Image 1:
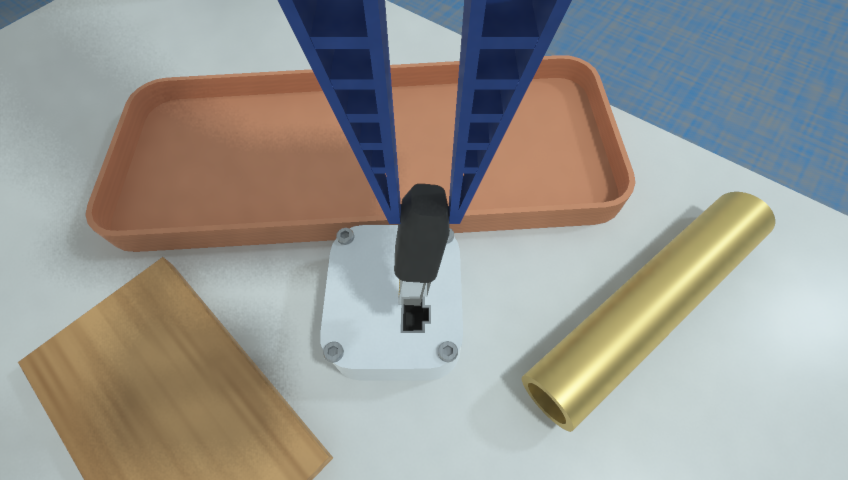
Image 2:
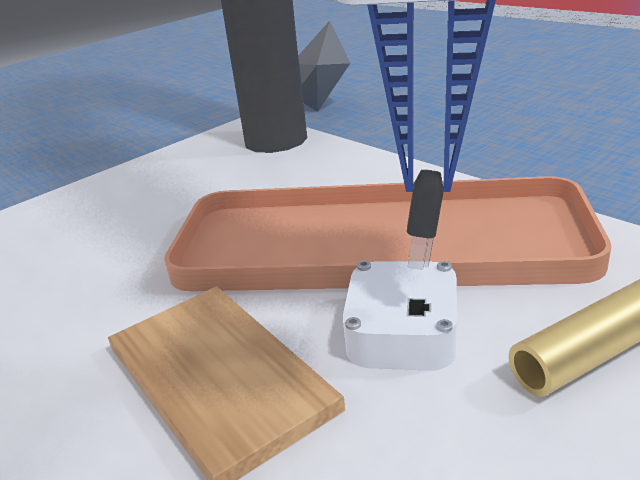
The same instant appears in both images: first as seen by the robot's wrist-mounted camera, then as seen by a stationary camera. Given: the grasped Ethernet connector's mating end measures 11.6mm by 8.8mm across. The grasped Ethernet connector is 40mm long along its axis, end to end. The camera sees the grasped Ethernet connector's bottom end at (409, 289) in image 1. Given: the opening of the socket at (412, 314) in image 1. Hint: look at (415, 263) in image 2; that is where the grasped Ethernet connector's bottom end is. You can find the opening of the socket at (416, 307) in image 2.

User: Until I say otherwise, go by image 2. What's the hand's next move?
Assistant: Tilt the grasped Ethernet connector's top 10.0° left and 9.6° to the near side, pivoting on its bottom. Then slide it straight in.
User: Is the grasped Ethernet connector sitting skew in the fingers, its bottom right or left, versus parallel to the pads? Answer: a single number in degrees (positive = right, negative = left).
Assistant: -8.2
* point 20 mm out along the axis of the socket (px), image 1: (409, 293)
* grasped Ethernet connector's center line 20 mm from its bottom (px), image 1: (417, 250)
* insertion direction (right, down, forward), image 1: [0.02, 0.48, 0.88]
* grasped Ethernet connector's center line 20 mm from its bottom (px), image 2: (422, 220)
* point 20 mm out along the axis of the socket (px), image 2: (415, 270)
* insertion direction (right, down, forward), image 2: [0.10, 0.85, 0.52]
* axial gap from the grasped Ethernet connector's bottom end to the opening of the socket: 23 mm
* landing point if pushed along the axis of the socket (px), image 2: (416, 307)
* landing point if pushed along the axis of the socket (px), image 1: (412, 314)
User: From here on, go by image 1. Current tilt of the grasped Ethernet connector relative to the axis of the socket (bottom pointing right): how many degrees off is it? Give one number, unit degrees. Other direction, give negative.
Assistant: -10.9
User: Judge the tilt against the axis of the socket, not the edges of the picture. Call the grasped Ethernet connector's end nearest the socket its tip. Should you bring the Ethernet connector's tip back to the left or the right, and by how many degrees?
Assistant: The right, 10.9°
